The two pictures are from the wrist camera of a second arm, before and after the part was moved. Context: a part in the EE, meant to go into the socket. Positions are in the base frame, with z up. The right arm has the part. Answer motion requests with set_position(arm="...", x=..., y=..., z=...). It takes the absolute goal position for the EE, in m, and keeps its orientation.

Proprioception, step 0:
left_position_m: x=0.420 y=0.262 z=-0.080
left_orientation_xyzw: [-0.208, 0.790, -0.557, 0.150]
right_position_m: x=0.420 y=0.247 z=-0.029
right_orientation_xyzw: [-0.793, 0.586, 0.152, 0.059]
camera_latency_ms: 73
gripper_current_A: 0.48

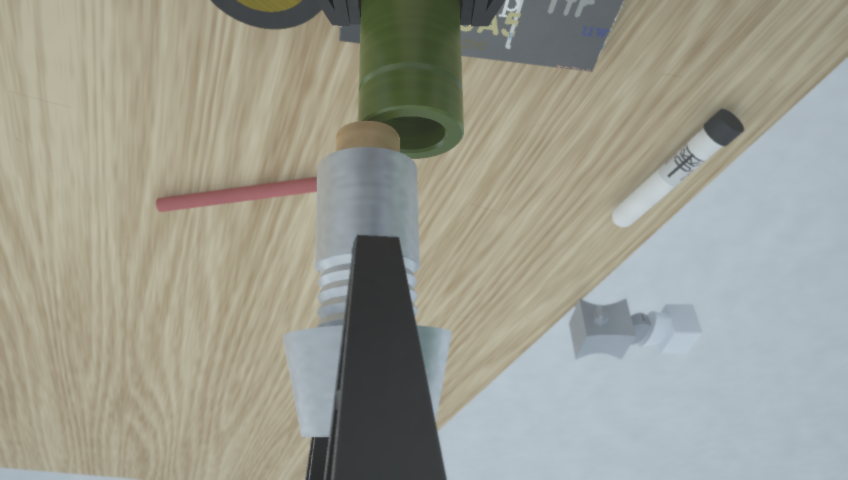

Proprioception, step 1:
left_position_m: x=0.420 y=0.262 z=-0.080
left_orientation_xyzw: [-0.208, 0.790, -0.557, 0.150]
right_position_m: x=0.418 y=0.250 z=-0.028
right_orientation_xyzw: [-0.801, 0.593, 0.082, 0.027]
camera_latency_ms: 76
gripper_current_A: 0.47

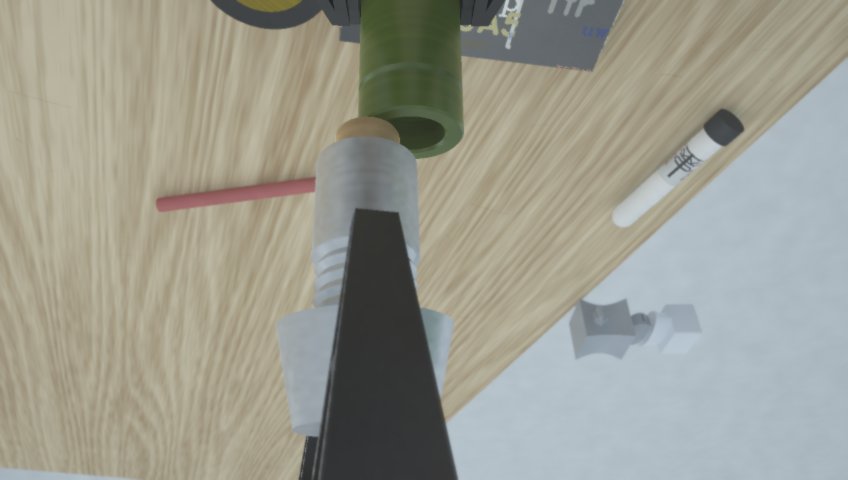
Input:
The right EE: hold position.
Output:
set_position(arm="right", x=0.418, y=0.250, z=-0.028)
